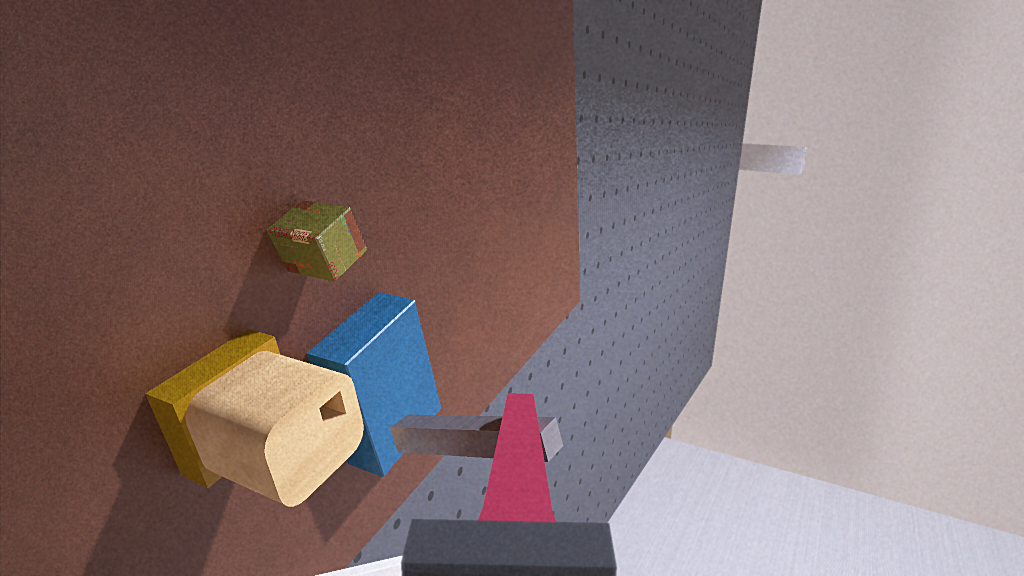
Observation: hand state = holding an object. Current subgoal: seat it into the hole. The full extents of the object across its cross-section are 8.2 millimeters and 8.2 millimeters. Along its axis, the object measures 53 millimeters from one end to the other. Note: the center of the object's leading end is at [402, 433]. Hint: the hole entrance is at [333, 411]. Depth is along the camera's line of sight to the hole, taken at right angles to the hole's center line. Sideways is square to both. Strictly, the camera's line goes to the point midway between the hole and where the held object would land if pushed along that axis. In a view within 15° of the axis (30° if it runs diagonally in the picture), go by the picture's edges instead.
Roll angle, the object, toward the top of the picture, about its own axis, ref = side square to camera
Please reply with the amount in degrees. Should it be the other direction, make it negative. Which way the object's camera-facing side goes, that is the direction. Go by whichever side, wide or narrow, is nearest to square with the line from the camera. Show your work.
Across its tip, its midline runs from [399, 420] to [406, 445]
Square to the camera, that would run from [404, 419] to [401, 447]
So it's rolled about 30° toward the bottom of the picture
=> -30
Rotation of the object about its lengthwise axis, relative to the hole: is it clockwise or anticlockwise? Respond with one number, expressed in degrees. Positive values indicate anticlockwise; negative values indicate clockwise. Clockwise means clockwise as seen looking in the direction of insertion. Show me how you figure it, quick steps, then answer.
Across its tip, its midline runs from [399, 420] to [406, 445]
Matched to the hole, that would run from [397, 422] to [408, 444]
So it's rolled about 9° clockwise
=> -9
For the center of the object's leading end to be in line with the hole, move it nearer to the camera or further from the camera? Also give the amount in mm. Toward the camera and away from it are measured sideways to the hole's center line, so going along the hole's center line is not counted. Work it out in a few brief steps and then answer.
Tip at [402, 433], hole at [333, 411]
Gap along the axis ≈ 23.9 mm
Pushed straight in, it lands at [343, 412]
Its miss has a component of 10.3 px further from the camera
Scale that way ≈ 2.03 px/mm
Offset = 10.3 / 2.03 = 5.1 mm
=> Nearer, 5.1 mm
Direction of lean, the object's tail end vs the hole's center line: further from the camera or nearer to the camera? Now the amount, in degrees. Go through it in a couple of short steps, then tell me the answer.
If it were straight, the object would be seen about 57° from end-on
It's seen about 45° from end-on
Its tail end leans 57 - 45 = 12° nearer to the camera, so its tip points further from the camera
=> Nearer, 12 deg
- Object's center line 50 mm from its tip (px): [542, 438]
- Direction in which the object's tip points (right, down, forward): [-0.82, 0.10, 0.57]
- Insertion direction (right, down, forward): [-0.87, -0.17, 0.46]
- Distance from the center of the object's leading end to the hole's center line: 5.1 mm
